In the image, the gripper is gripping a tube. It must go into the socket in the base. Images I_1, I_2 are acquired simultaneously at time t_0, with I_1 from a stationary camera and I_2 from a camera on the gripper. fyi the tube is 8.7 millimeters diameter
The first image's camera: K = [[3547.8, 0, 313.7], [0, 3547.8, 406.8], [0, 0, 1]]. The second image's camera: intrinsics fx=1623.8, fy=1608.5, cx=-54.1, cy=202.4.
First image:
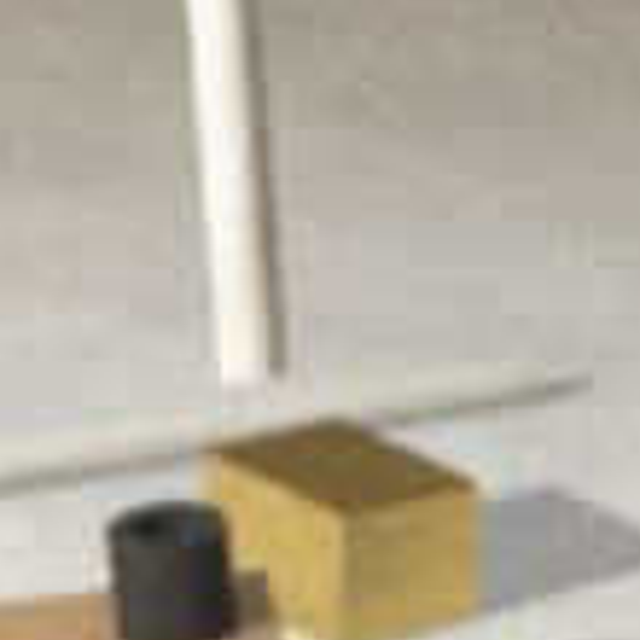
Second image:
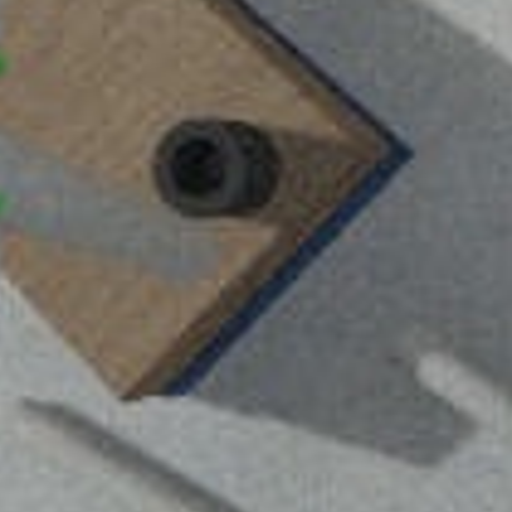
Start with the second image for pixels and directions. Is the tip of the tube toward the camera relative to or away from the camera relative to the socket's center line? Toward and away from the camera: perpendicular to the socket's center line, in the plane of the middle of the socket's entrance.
Toward
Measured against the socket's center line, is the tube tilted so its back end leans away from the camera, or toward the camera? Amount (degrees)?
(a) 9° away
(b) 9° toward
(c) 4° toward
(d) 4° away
b
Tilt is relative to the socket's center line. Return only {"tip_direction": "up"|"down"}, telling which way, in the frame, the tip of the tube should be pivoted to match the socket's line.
{"tip_direction": "up"}
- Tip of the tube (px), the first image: x=255, y=376
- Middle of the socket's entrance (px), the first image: x=166, y=523
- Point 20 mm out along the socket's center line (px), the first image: x=150, y=379
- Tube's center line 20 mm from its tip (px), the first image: x=242, y=220
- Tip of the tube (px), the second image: x=186, y=254
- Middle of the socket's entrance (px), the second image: x=198, y=168
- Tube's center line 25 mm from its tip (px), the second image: x=145, y=238
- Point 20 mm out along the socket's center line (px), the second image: x=148, y=166
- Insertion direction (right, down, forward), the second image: [0.50, -0.01, 0.87]
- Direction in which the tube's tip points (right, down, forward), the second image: [0.35, 0.11, 0.93]
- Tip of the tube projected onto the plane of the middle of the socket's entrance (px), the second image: x=236, y=249
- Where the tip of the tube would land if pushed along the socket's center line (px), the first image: x=270, y=524
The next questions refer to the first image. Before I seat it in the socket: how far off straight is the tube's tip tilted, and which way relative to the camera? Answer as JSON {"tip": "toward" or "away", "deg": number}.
{"tip": "toward", "deg": 12}
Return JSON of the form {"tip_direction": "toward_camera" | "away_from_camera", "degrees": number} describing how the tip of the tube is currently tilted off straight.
{"tip_direction": "toward_camera", "degrees": 12}
